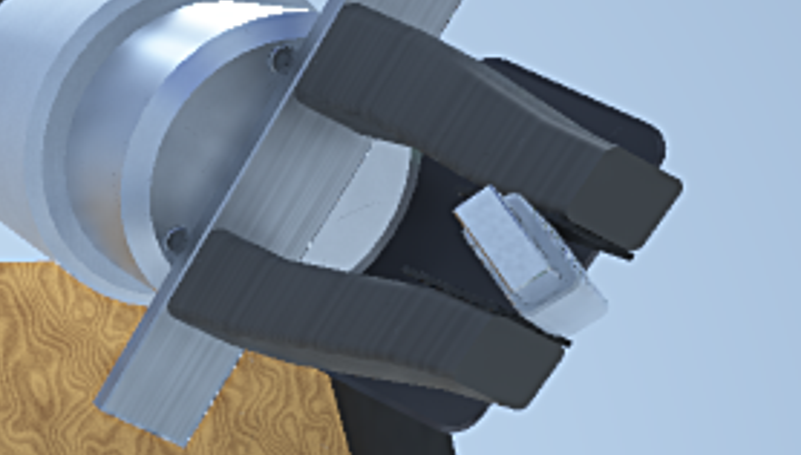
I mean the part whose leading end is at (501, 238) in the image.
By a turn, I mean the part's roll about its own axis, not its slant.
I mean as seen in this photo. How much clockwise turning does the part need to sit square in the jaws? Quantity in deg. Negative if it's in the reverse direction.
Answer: -26.2
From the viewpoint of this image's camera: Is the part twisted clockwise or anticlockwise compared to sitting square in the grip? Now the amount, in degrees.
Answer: Clockwise, 26.2 deg
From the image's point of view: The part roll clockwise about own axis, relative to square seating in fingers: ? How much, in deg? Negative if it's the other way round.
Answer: 26.2
